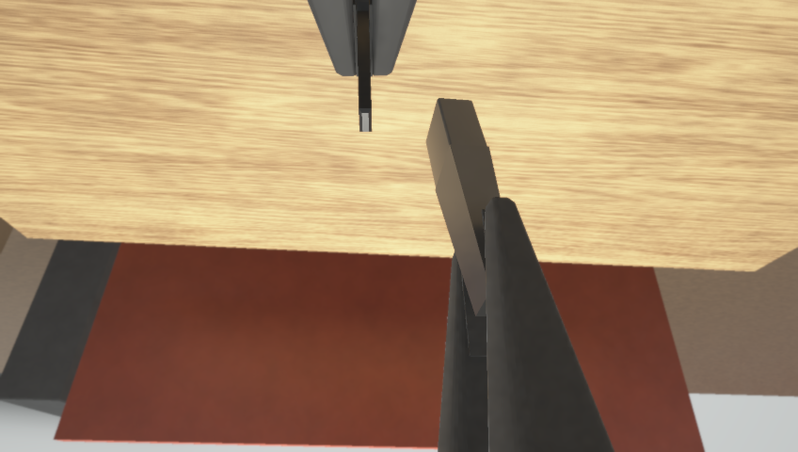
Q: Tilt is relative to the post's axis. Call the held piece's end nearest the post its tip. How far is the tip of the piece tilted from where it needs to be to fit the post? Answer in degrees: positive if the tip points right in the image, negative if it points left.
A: -4°
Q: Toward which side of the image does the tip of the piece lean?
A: Left
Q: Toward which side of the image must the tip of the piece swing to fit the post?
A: Right
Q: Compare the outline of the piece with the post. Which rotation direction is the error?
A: Clockwise
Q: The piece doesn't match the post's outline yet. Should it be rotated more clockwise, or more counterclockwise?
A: It should be rotated more counterclockwise.
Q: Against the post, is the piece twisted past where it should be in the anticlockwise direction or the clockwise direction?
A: clockwise
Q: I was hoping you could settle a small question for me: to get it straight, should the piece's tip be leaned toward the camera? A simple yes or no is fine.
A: Yes
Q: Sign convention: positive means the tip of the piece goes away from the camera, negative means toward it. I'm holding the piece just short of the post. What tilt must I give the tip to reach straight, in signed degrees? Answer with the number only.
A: -9
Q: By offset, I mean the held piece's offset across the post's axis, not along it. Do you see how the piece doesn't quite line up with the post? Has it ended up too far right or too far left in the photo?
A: It's ended up too far right.
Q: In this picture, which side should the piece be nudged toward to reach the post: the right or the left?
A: It should be nudged toward the left.
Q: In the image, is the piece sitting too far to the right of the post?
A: Yes
